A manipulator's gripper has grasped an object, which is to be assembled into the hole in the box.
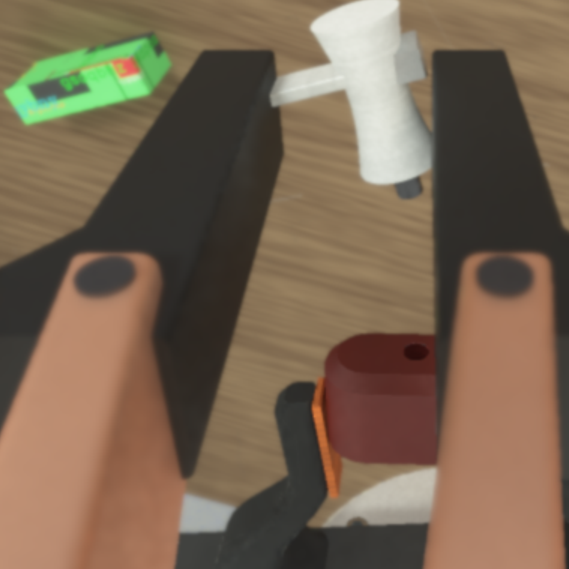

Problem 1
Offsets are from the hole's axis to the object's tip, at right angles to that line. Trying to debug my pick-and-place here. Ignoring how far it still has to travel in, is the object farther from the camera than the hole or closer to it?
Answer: Closer
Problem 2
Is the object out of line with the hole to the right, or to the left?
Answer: left
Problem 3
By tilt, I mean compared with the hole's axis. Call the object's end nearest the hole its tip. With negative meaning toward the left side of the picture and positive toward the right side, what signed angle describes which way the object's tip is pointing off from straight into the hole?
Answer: +15.2°
